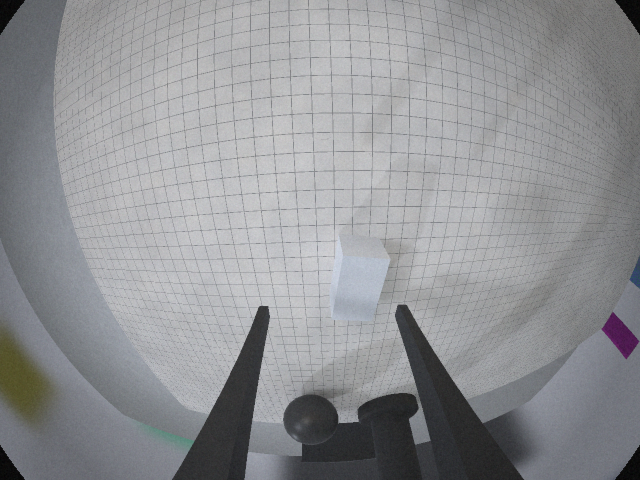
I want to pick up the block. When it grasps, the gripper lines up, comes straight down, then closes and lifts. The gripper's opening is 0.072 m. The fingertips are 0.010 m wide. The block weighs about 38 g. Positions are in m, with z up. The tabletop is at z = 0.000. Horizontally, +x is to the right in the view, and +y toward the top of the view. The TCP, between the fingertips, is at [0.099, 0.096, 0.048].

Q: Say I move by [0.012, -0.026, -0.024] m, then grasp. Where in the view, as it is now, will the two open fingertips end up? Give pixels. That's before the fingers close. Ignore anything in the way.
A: [296, 315] and [397, 313]

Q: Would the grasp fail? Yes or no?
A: No

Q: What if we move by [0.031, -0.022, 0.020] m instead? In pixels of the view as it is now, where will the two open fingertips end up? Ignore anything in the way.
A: [324, 363] and [442, 352]

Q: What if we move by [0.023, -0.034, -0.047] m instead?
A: [312, 302] and [399, 300]

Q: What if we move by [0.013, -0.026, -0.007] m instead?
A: [296, 333] and [403, 330]

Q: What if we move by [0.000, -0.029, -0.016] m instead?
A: [278, 325] and [382, 324]

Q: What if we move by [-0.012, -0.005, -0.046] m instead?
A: [263, 272] and [362, 273]

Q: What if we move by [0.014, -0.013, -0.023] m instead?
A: [297, 302] and [402, 300]

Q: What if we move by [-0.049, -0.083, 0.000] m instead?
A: [225, 379] and [313, 385]
